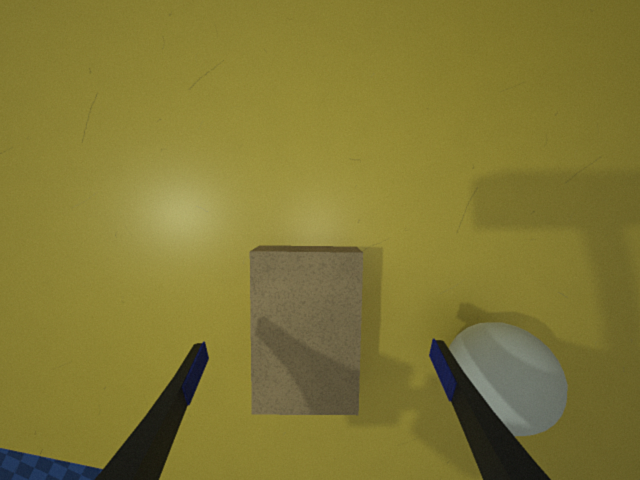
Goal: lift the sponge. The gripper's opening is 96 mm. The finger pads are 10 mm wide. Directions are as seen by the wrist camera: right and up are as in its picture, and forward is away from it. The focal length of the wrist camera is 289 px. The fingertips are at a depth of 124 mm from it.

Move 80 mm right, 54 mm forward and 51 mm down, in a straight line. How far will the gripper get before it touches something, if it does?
About 36 mm
